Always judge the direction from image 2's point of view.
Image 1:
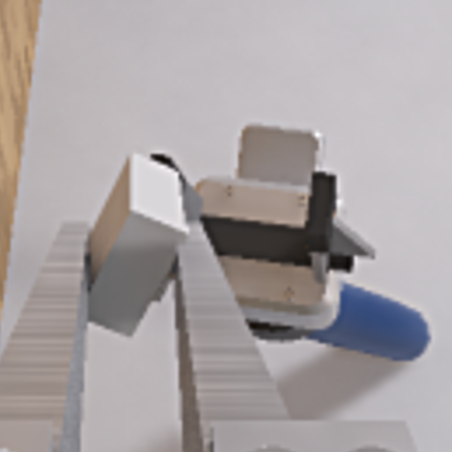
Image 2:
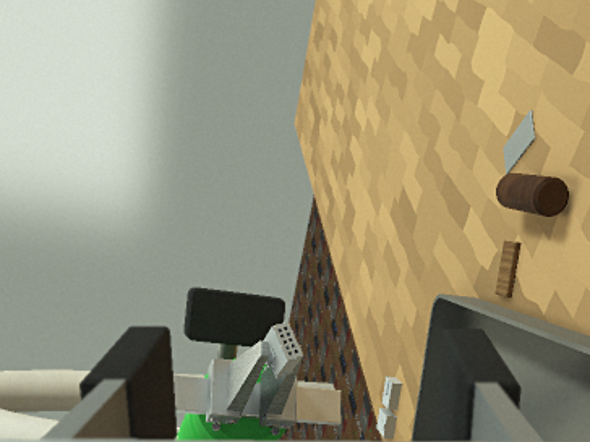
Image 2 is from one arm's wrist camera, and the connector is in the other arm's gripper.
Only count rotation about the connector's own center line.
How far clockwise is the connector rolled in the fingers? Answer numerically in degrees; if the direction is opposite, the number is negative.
-25
